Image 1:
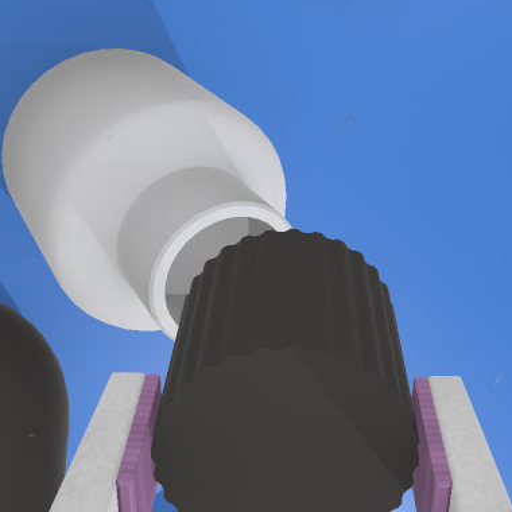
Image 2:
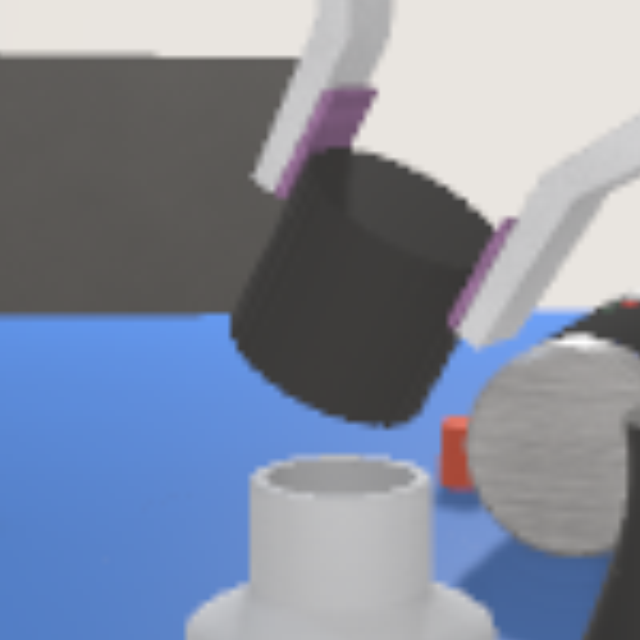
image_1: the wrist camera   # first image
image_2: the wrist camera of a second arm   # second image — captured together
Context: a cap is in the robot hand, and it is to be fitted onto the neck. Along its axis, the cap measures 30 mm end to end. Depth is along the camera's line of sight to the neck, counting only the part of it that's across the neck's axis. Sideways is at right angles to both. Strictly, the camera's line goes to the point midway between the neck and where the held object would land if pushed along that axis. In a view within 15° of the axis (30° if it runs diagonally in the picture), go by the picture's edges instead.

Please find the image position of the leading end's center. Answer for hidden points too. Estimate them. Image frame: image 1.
x=288, y=322
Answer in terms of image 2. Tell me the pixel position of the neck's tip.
x=341, y=476
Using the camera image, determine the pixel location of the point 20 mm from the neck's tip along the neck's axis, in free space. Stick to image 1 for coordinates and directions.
x=282, y=336
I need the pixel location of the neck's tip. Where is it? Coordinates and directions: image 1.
x=229, y=278
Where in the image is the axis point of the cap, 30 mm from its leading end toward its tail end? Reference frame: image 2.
x=406, y=208
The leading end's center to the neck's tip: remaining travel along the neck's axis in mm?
18.8 mm
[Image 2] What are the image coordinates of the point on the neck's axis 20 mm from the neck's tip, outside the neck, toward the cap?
x=341, y=356
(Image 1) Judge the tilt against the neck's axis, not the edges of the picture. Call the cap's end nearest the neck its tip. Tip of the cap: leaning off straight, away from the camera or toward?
Away
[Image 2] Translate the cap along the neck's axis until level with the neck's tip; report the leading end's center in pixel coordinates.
x=327, y=476
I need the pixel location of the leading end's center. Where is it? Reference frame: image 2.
x=327, y=363
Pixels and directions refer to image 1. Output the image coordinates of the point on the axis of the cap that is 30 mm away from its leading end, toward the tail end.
x=286, y=456
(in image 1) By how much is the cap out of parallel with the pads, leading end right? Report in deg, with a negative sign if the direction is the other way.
0
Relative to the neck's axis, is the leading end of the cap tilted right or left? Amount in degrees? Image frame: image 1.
right, 23°
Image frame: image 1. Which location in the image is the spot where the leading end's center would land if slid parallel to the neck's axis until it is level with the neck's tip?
x=238, y=270
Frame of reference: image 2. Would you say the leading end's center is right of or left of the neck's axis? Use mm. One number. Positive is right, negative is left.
-2.2
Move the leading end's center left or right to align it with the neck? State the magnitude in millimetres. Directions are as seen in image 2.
right, 2.2 mm
